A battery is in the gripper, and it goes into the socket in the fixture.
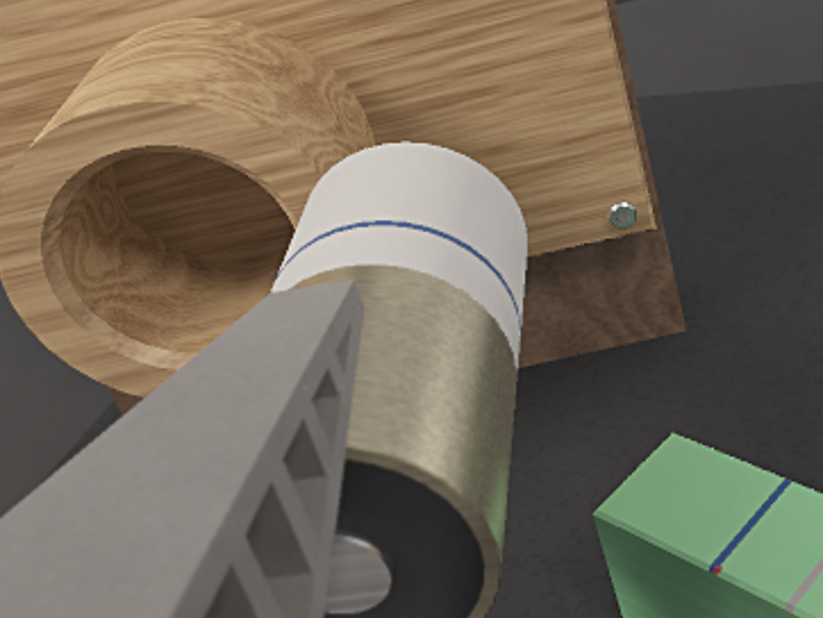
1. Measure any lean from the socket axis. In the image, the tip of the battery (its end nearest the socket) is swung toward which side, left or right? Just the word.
right
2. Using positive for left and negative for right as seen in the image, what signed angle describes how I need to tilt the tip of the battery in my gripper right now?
3°
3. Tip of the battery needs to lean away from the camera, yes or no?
Yes
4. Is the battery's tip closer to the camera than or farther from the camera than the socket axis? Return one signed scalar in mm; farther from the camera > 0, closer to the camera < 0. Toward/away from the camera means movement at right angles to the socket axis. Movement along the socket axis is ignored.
-16
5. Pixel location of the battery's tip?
[415, 240]
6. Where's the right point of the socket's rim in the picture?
[296, 293]
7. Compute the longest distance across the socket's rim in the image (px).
248
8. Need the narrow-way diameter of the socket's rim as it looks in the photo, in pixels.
197
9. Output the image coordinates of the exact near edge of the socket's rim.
[202, 163]
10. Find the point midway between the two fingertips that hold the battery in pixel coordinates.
[364, 426]
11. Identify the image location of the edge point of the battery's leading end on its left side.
[305, 207]
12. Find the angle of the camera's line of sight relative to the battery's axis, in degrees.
34
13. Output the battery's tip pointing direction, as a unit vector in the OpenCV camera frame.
[0.01, -0.51, 0.86]
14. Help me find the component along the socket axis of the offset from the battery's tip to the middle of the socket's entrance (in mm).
3
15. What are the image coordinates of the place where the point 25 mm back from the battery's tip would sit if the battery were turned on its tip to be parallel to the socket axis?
[404, 339]
